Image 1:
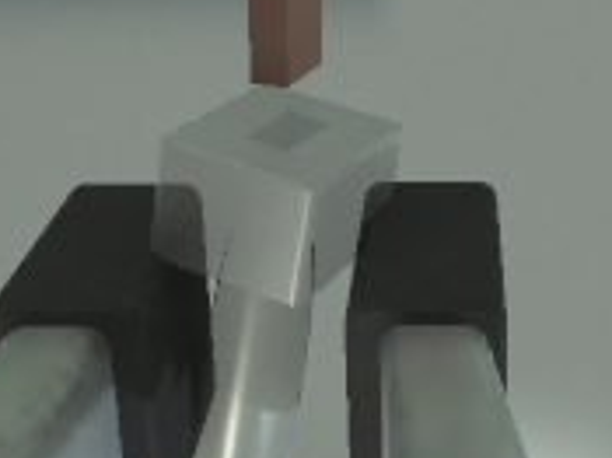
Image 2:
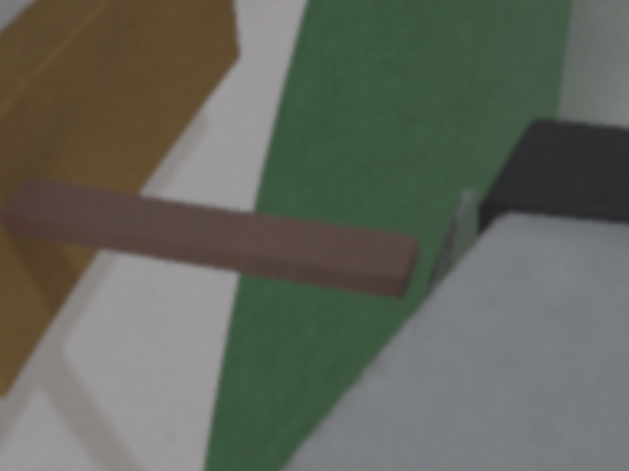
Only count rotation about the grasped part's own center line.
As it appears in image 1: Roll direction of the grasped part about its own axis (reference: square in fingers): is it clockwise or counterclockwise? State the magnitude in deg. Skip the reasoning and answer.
Clockwise, 20°
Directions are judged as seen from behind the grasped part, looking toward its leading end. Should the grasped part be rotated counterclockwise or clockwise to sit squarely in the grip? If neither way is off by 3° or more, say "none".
Clockwise
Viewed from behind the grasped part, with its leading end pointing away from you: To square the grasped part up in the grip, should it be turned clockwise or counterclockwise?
Clockwise
